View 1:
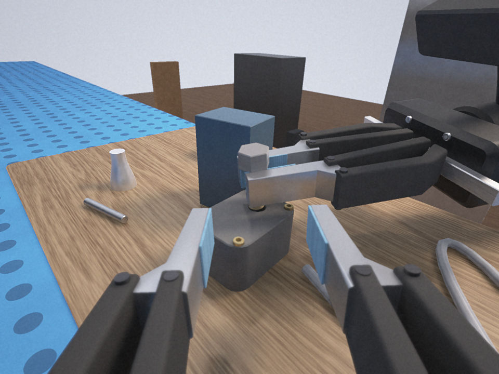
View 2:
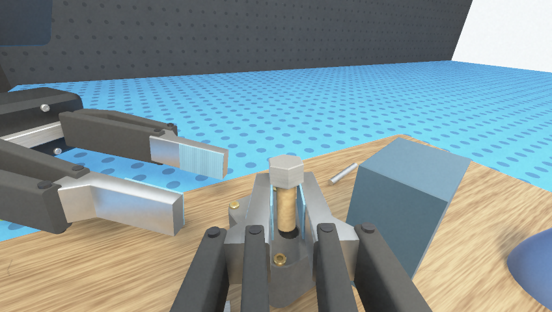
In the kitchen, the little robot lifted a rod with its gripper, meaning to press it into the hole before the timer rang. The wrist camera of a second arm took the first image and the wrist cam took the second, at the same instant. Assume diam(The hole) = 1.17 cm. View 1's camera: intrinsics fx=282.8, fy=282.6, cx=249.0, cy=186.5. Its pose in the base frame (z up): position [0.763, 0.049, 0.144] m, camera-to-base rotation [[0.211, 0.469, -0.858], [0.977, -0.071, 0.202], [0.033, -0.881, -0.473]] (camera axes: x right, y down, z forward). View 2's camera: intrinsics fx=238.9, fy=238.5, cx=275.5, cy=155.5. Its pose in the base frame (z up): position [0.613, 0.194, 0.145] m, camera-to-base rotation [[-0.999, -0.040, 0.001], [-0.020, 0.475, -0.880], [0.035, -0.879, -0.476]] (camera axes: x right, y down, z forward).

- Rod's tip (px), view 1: [256, 204]
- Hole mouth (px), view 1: [257, 206]
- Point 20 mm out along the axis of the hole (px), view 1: [258, 180]
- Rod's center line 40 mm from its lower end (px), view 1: [253, 151]
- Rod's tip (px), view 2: [286, 225]
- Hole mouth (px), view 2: [289, 230]
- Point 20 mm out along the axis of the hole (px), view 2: [291, 203]
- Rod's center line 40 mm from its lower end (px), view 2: [285, 163]
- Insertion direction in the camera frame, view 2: [-0.03, 0.88, 0.48]
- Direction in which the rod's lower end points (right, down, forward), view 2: [0.03, 0.92, 0.38]
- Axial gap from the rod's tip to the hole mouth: 3 mm
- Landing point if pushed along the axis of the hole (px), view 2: [286, 228]
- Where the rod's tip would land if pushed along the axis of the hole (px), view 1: [256, 208]
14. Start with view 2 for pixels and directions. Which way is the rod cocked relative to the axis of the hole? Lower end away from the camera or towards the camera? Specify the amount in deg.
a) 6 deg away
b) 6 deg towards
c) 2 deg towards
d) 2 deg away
b
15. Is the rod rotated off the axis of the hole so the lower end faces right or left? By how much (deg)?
Right, 4 deg
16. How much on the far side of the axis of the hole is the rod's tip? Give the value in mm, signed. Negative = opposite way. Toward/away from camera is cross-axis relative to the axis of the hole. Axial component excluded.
+1
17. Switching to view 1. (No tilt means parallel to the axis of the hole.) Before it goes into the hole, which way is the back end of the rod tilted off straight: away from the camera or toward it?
The back end is tilted 5° toward the camera.
